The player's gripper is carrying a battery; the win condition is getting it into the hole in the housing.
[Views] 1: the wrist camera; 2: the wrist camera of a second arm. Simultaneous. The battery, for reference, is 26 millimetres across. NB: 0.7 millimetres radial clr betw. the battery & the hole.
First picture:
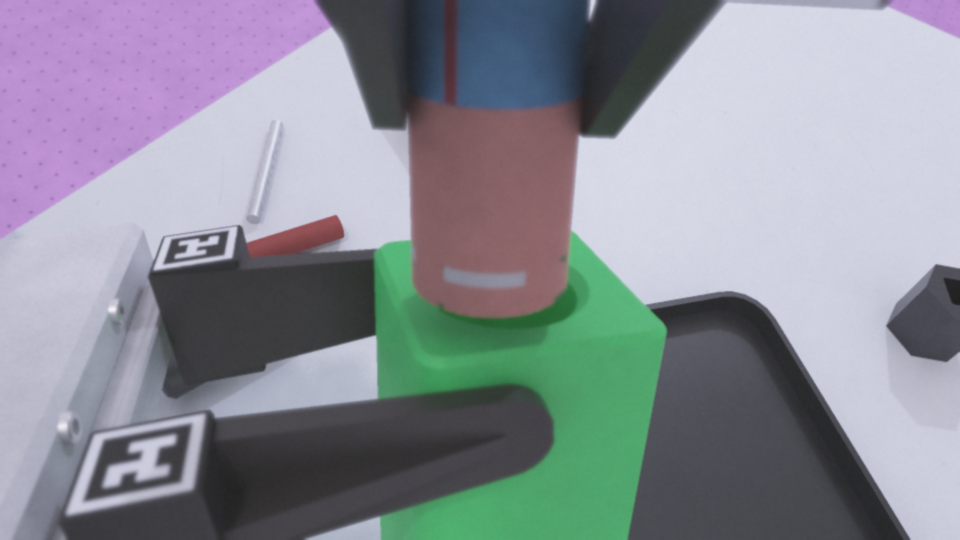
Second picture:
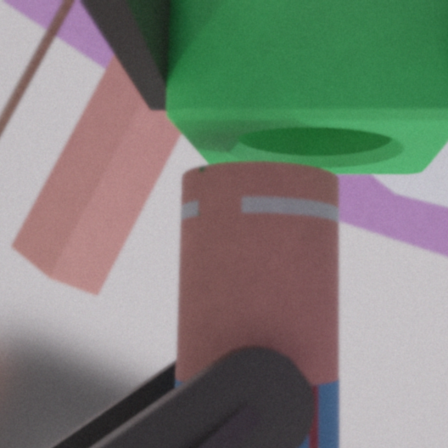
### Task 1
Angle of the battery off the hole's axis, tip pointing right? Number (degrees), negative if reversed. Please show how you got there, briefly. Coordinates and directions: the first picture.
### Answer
Tip at [489, 279]
30 mm back along its center line: [494, 102]
If it were straight, that would be at [499, 103]
The difference has a component of 5.0 px left
At about 6.68 px/mm, that's 5.0 / 6.68 = 0.7 mm
Its back end leans asin(0.7 / 30) = 1° that way, so its tip points right
=> 1

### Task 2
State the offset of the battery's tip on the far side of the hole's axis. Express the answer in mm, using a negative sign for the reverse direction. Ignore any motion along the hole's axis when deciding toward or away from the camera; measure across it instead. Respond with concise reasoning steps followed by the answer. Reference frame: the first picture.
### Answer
The first picture: tip at [489, 279], hole at [504, 283]
The second picture: tip at [260, 177], hole at [313, 150]
Let g be the gap along the axis, d the offset away from the first picture's camera, and s the offset to the right in the first picture
s ≈ -2.7 mm
In the first picture it looks 0.5 mm out along the axis: 0.88 g + 0.47 d + 0.01 s = 0.5
In the second picture it looks -8.7 mm across the axis (right is positive): 0.95 d - 0.32 s = -8.7
Solving: g = 6.0 mm, d = -10.1 mm
=> -10.1

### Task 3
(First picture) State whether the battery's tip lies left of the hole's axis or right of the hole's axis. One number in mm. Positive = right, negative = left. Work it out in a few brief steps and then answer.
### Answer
Tip at [489, 279], hole at [504, 283]
Gap along the axis ≈ 6.0 mm
Pushed straight in, it lands at [487, 310]
Its miss has a component of 15.0 px left
Scale that way ≈ 5.62 px/mm
Offset = 15.0 / 5.62 = 2.7 mm
=> -2.7
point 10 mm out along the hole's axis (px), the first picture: [507, 234]
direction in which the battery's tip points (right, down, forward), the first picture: [-0.03, 0.89, 0.46]
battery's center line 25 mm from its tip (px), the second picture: [258, 330]
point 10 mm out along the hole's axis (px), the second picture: [313, 206]
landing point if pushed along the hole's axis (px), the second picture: [261, 142]
